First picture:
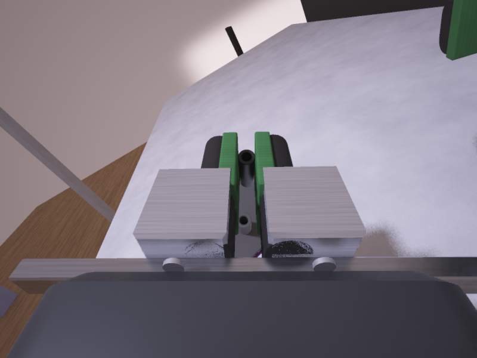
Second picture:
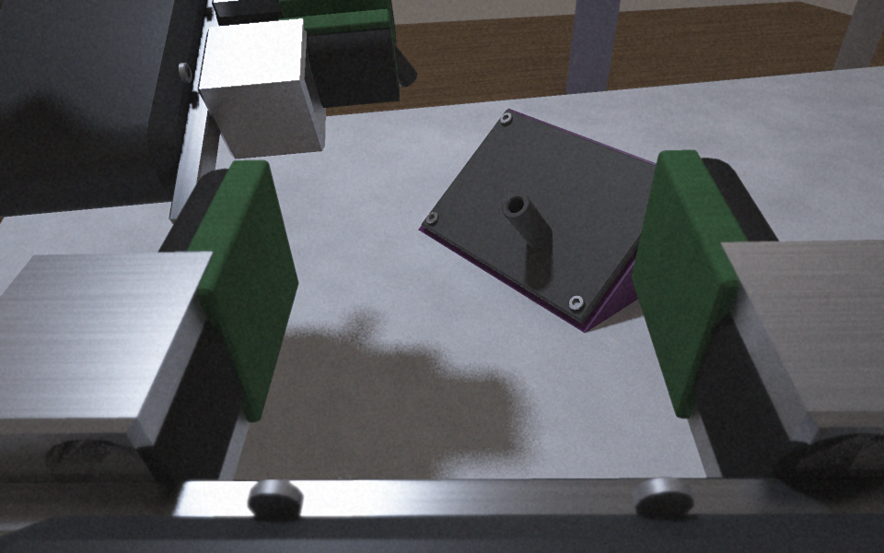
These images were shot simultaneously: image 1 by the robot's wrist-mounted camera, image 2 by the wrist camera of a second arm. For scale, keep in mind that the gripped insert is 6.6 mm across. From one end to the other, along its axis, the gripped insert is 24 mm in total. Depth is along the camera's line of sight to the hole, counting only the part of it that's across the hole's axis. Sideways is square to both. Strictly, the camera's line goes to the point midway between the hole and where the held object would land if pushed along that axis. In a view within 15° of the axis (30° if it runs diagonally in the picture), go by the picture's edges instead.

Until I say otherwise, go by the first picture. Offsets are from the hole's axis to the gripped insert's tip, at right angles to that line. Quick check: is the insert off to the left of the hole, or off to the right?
It's off to the right.
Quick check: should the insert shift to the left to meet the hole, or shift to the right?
It should shift to the left.
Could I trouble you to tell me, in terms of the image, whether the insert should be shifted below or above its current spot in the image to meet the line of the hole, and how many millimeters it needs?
Above, 1.1 mm
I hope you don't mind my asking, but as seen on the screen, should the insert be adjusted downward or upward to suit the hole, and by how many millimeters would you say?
Upward, 1.1 mm
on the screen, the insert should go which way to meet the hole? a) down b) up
b
